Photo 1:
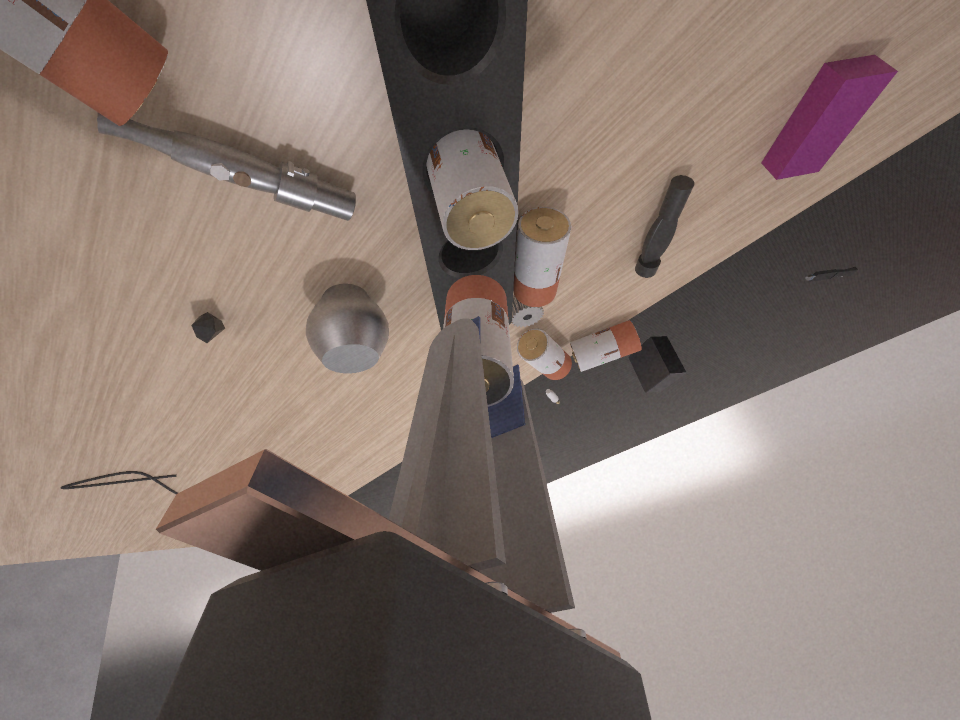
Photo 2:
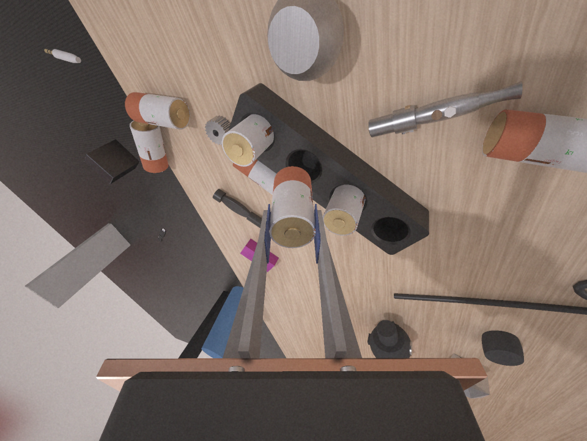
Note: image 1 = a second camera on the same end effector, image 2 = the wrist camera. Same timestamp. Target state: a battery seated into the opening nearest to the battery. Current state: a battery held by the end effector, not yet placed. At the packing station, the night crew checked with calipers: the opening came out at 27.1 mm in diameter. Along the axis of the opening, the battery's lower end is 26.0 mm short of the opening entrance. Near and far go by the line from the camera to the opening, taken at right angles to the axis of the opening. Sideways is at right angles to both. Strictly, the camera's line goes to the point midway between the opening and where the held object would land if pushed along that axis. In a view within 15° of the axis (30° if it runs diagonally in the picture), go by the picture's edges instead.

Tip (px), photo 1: (476,300)
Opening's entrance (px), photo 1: (471,255)
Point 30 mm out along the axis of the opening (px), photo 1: (486,306)
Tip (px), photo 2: (292,182)
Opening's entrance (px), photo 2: (303,167)
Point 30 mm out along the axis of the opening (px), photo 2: (288,188)
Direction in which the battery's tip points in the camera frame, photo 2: [0.00, -0.68, 0.73]
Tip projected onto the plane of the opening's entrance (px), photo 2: (305,164)
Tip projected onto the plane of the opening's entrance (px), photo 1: (464,257)

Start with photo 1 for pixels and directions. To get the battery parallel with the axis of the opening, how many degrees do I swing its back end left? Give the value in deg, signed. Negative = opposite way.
-9

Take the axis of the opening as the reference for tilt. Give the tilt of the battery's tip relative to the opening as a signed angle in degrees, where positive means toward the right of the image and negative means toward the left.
+9°

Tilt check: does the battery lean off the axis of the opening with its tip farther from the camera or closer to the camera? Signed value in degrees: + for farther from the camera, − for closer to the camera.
20

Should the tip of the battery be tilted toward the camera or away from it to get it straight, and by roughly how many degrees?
Toward the camera, 20°
